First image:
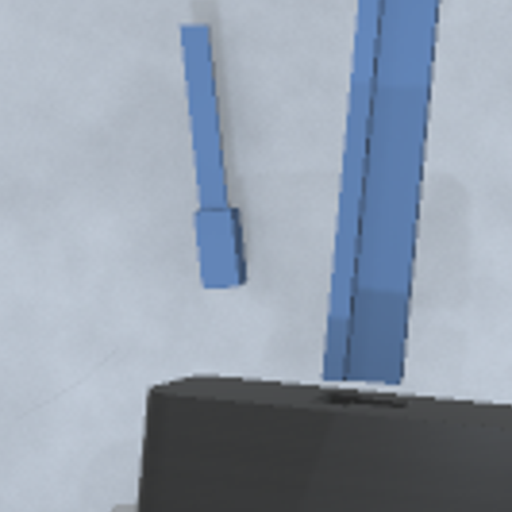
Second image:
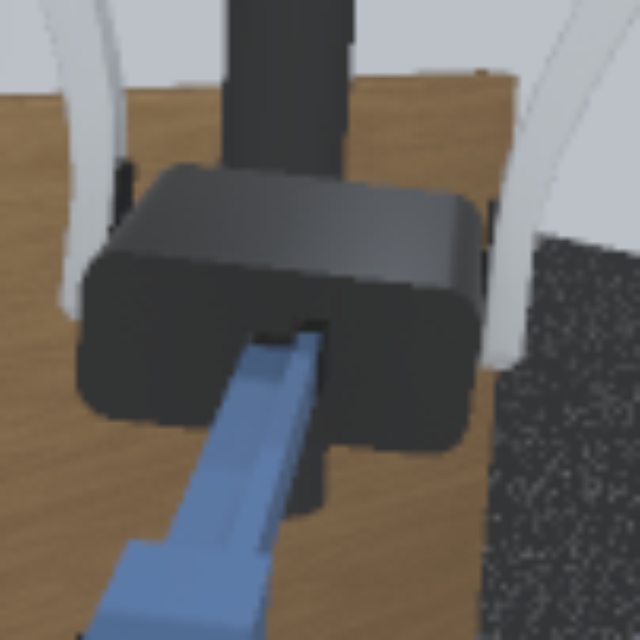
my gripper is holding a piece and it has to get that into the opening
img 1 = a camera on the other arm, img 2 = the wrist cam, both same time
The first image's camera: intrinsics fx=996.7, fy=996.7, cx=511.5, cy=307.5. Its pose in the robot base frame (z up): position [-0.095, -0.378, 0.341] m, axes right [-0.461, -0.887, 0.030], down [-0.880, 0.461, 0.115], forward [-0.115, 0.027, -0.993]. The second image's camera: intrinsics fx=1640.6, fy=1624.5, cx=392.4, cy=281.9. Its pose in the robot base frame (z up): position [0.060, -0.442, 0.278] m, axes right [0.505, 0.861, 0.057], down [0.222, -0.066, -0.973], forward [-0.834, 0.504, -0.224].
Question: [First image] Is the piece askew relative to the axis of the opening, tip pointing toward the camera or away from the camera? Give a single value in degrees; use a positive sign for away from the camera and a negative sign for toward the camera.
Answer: 0

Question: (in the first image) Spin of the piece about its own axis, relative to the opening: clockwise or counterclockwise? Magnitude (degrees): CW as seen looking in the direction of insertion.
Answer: 0°

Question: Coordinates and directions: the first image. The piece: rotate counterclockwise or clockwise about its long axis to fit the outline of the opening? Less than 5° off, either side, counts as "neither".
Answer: neither
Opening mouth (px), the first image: x=362, y=401
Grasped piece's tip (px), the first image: x=364, y=380
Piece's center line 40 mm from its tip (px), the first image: x=397, y=46
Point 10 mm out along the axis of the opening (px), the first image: x=370, y=318
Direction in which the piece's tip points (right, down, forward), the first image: [-0.10, 0.99, 0.02]
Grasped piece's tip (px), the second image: x=281, y=363
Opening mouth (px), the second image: x=283, y=355
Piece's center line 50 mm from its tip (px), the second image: x=214, y=557
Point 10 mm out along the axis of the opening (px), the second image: x=273, y=385
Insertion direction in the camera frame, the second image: [0.06, -0.31, 0.95]
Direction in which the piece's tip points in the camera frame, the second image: [0.06, -0.31, 0.95]
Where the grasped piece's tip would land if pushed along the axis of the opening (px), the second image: x=283, y=355
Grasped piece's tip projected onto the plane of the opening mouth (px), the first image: x=362, y=401
